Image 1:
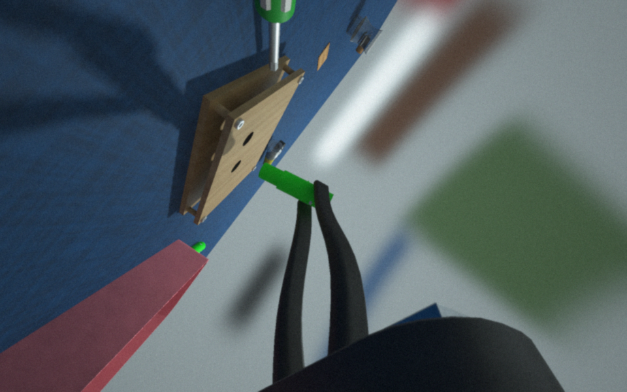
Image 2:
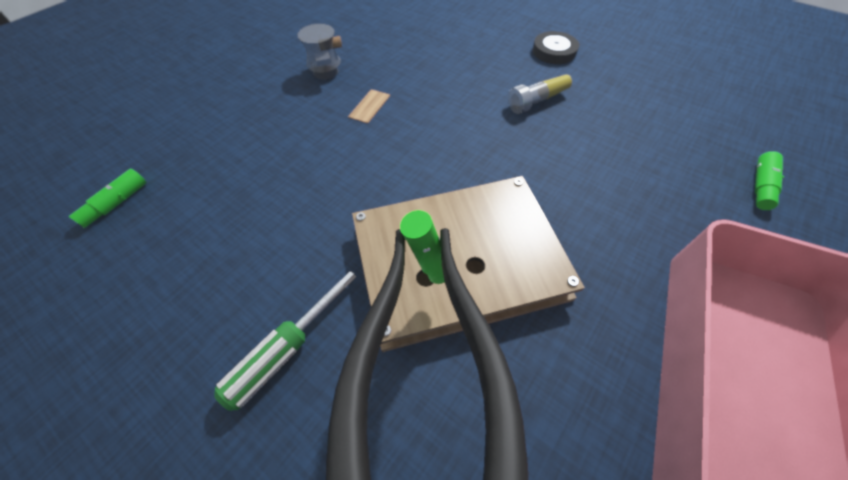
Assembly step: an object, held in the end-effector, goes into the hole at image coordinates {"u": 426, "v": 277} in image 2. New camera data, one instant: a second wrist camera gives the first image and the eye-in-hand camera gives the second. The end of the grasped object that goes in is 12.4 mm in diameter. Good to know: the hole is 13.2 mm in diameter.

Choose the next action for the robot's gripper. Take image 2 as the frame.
Tilt the object's tail end 13° right, pivoting on its tip. Shift the object 8 mm left and 9 mm farther from the camera. Then guide it straight in.
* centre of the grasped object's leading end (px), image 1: [262, 169]
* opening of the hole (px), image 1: [248, 139]
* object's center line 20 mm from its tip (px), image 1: [286, 182]
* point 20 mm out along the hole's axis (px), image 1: [270, 155]
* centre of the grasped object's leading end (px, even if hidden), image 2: [439, 274]
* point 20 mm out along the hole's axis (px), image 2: [425, 262]
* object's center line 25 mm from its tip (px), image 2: [430, 254]
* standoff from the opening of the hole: 22 mm
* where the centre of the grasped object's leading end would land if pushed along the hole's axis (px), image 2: [438, 291]
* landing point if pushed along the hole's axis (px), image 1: [237, 151]

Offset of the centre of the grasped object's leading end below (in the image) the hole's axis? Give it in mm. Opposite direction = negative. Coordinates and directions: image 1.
12

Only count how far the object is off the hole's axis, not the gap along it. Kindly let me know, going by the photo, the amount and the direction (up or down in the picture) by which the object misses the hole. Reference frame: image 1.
Down, 12 mm

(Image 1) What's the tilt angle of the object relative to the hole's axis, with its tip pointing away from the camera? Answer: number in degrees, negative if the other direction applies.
8
